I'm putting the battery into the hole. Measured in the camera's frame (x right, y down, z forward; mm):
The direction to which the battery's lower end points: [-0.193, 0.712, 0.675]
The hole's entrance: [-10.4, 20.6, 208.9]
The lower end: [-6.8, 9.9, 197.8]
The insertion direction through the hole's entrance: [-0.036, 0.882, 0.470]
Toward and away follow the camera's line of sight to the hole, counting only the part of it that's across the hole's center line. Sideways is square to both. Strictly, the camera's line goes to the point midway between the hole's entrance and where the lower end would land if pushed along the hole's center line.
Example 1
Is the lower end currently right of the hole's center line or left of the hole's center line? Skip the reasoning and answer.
right
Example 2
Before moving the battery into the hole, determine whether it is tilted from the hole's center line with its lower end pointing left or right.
left
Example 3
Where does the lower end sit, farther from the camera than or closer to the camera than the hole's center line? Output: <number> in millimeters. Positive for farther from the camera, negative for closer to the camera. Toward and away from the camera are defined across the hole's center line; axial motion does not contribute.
-4.8
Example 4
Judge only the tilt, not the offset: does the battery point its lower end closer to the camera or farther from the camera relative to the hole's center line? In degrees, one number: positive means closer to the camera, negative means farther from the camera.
-16
